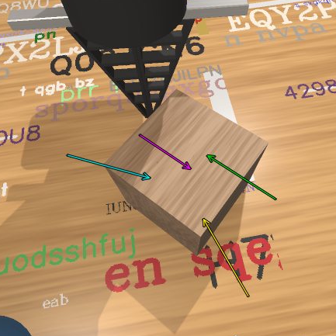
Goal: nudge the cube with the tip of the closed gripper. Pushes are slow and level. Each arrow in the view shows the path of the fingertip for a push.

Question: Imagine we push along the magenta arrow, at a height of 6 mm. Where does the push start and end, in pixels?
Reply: From [139, 135] to [189, 168]

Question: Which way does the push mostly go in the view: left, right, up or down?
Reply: right

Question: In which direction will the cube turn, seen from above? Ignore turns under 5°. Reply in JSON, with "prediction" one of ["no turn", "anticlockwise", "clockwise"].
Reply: {"prediction": "clockwise"}
